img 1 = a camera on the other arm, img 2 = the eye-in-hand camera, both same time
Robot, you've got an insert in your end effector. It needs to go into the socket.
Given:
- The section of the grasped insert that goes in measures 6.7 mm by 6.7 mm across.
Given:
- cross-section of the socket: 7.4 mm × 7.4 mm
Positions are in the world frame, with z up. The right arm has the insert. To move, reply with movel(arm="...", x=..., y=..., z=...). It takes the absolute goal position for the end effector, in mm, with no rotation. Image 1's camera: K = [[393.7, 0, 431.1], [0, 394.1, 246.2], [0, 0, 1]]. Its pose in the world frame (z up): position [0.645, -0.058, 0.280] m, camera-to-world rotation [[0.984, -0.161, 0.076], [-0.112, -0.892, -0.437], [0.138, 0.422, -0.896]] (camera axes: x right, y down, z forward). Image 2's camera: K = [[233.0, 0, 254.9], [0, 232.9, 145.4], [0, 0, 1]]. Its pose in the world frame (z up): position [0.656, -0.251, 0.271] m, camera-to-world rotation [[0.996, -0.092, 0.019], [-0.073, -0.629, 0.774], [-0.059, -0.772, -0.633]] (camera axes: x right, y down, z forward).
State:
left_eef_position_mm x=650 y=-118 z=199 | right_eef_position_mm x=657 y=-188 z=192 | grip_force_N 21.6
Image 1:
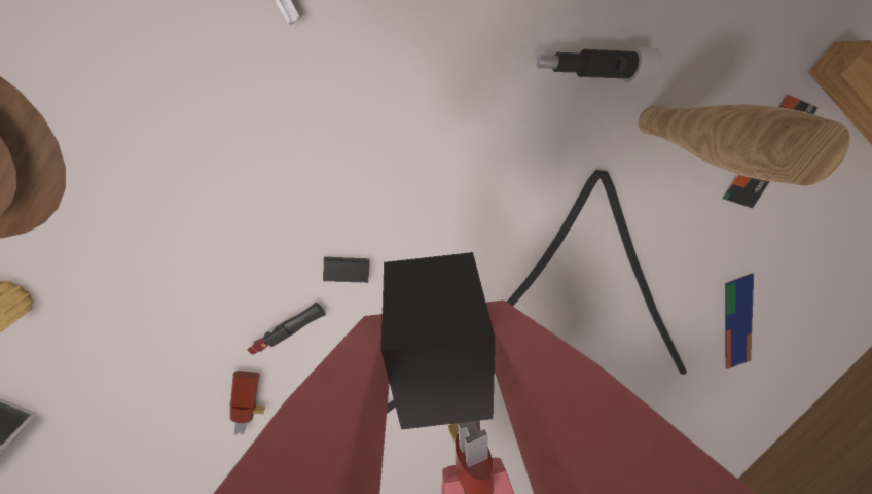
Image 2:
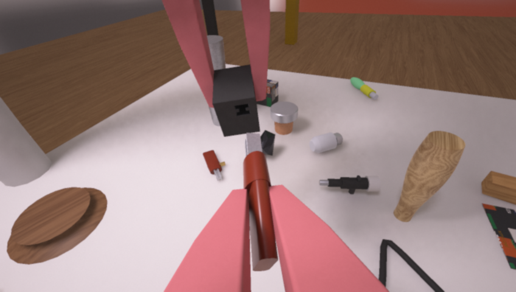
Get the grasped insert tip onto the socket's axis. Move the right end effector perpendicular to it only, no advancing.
movel(arm="right", x=653, y=-188, z=192)
